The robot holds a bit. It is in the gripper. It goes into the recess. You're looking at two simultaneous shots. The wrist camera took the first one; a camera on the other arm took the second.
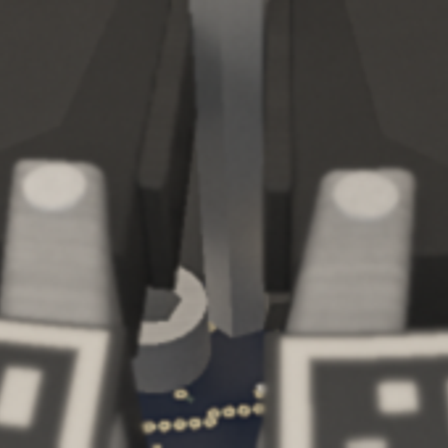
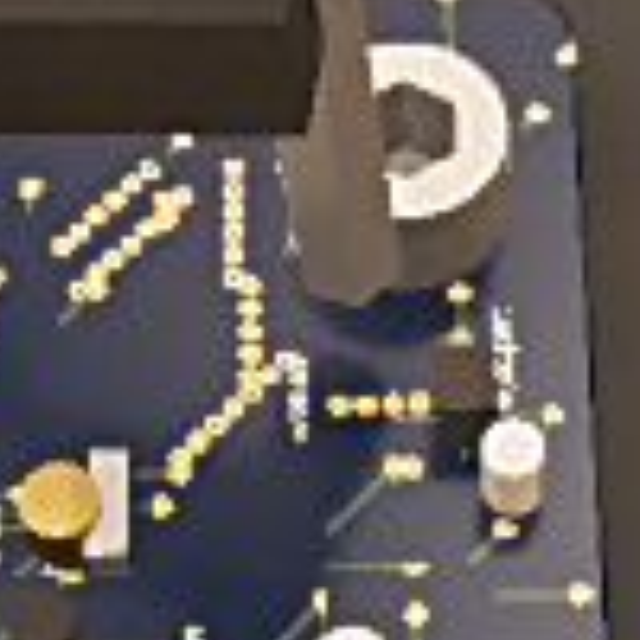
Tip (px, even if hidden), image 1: [239, 315]
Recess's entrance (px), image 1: [149, 301]
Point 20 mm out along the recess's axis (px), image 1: [135, 194]
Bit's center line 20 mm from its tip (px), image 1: [235, 214]
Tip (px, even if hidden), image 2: [349, 262]
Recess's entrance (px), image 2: [404, 129]
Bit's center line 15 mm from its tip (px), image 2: [330, 157]
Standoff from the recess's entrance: 0.3 mm
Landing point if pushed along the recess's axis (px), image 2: [349, 264]
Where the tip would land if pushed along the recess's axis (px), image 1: [239, 317]
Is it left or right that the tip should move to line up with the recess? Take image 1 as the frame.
Left
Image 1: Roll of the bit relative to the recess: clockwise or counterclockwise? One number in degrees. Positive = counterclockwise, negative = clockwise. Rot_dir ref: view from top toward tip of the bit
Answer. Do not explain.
11
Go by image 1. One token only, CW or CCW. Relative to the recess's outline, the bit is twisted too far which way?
CCW
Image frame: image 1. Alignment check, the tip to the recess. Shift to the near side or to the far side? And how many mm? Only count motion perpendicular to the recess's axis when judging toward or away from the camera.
Far side, 4.0 mm
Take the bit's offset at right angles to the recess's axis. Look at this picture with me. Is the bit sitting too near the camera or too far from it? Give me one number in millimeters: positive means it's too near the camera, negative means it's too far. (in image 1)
+4.0 mm
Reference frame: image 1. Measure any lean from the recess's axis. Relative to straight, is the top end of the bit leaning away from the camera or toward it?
It leans 3 degrees toward the camera.
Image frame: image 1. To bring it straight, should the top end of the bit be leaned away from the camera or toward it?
Lean it 3 degrees away from the camera.
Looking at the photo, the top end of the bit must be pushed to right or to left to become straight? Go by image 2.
right
